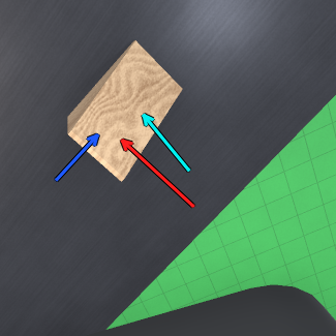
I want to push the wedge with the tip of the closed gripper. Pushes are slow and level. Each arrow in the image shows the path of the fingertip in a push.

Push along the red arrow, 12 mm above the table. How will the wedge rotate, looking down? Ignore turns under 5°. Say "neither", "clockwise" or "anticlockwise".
clockwise
